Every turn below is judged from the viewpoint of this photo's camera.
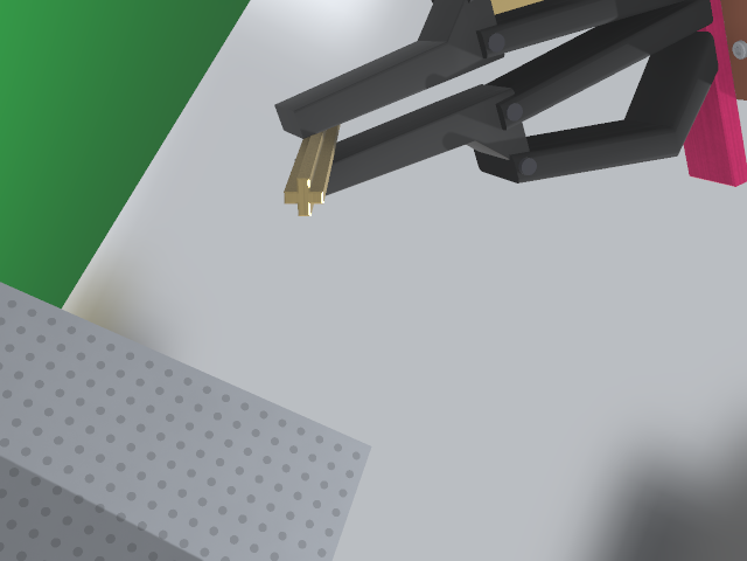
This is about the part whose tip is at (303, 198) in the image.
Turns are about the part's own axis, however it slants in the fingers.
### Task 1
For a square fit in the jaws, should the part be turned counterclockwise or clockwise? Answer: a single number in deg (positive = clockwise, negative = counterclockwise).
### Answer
-18

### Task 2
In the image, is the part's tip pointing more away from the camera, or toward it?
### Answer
Toward
